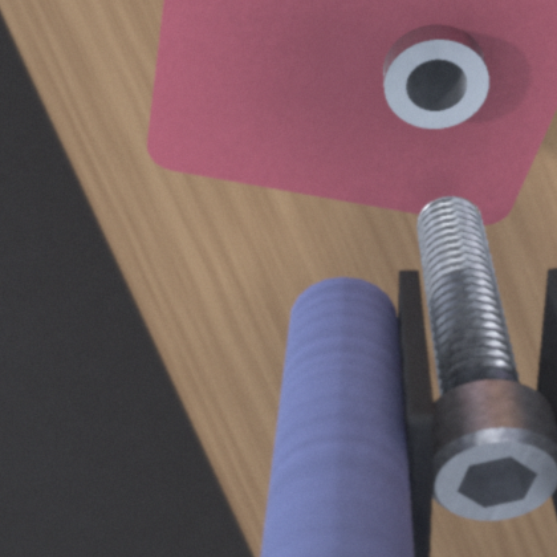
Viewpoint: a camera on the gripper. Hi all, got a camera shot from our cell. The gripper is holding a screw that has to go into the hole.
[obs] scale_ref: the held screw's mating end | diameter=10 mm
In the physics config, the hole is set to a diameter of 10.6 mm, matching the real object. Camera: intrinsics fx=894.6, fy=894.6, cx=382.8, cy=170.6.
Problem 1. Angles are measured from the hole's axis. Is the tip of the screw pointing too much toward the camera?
No
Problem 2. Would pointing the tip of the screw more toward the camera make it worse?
No
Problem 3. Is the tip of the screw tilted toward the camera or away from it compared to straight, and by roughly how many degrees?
Away from the camera, 4°
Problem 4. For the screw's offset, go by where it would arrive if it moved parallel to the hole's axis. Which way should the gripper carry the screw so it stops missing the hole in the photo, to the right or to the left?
It should carry it to the right.
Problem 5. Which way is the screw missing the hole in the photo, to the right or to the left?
It's missing it to the left.
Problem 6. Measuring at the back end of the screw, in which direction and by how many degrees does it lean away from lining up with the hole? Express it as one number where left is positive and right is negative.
-2°
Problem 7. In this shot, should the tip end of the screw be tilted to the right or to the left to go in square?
It should be tilted to the right.
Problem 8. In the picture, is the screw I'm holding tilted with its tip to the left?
Yes
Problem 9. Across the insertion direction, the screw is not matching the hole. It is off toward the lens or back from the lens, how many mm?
Back from the lens, 6 mm.
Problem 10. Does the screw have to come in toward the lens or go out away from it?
in
